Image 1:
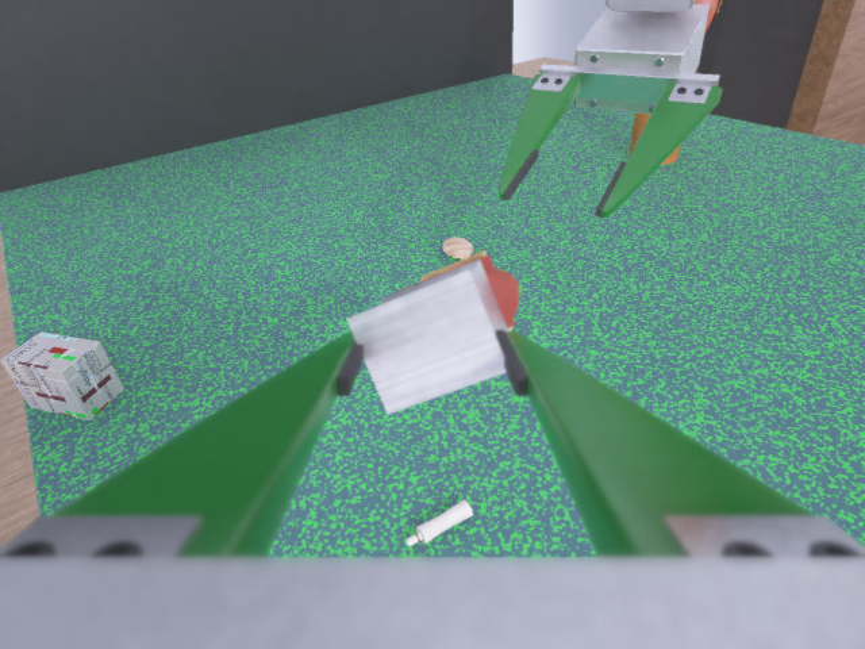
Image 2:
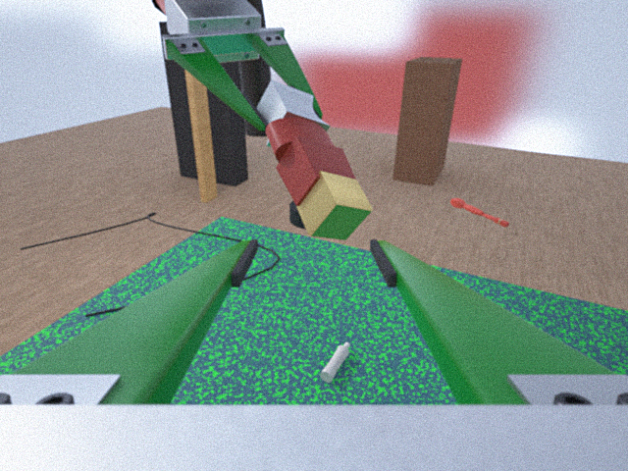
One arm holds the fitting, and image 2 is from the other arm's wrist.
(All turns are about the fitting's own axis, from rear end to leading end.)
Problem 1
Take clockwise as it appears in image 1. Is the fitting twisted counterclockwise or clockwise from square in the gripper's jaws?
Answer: counterclockwise
